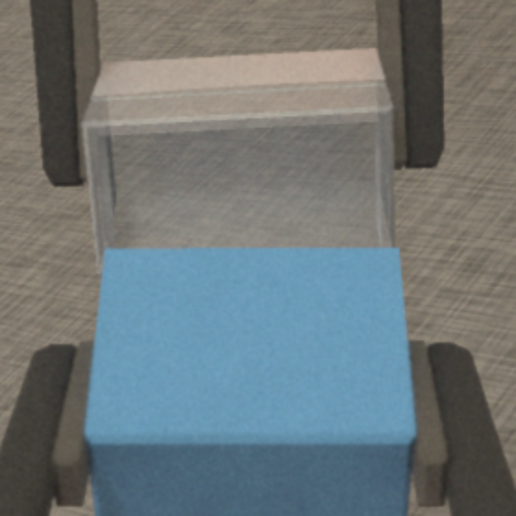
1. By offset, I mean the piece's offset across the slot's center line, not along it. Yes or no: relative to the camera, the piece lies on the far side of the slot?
Yes
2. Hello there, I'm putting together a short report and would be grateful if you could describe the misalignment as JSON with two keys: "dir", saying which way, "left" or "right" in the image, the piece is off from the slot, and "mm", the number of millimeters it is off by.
{"dir": "right", "mm": 1}
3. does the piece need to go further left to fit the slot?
yes
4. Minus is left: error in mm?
1 mm
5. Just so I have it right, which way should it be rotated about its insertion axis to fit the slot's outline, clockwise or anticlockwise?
Anticlockwise
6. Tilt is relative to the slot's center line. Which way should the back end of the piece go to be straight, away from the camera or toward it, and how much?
Toward the camera, 21 degrees.
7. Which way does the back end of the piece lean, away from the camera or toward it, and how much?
Away from the camera, 21 degrees.
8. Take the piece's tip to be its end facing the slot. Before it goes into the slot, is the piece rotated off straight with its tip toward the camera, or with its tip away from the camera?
It's rotated with its tip toward the camera.
